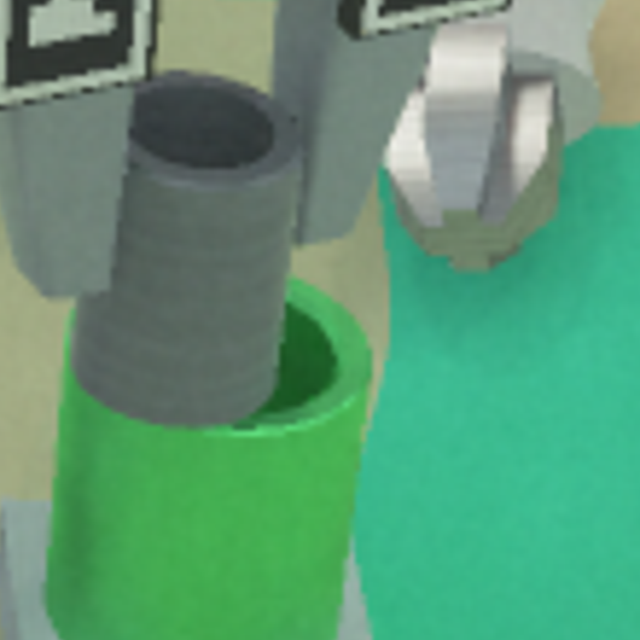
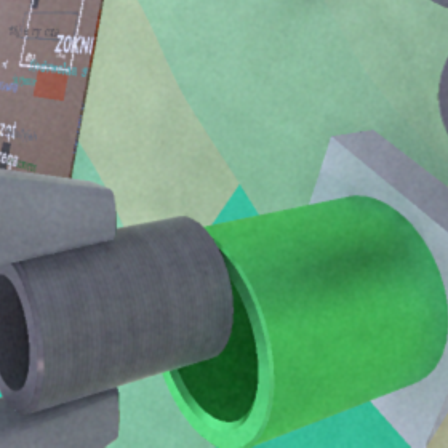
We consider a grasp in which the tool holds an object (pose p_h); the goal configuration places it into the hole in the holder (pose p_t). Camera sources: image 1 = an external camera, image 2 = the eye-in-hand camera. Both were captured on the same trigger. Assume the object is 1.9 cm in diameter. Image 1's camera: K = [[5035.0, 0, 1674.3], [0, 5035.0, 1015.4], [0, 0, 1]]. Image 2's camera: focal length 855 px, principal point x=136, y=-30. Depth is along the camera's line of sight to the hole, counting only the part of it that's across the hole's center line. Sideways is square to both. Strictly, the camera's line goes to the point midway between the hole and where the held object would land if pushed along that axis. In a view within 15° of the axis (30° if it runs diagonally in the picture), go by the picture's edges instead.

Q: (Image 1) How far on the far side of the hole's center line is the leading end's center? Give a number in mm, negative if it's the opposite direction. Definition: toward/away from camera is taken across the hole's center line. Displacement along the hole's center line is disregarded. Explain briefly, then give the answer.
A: Image 1: leading end at x=173, y=366, hole at x=221, y=341
Image 2: leading end at x=191, y=285, hole at x=203, y=337
Let g be the gap along the axis, d the offset away from image 1's camera, and s the offset to the right in image 1
s ≈ -4.1 mm
In image 1 it looks -3.0 mm out along the axis: 0.81 g + 0.58 d = -3.0
In image 2 it looks -6.7 mm across the axis (down is positive): 0.88 d + 0.48 s = -6.7
Solving: g = 0.1 mm, d = -5.4 mm
=> -5.4
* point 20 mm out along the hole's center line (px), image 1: x=239, y=168
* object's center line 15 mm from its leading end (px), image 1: x=187, y=237
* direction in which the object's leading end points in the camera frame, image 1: [-0.28, 0.72, 0.64]
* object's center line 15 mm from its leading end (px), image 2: x=96, y=309
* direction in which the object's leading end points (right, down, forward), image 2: [0.86, -0.01, 0.52]
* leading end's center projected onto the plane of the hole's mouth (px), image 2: x=193, y=285
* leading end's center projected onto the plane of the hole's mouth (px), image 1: x=172, y=368
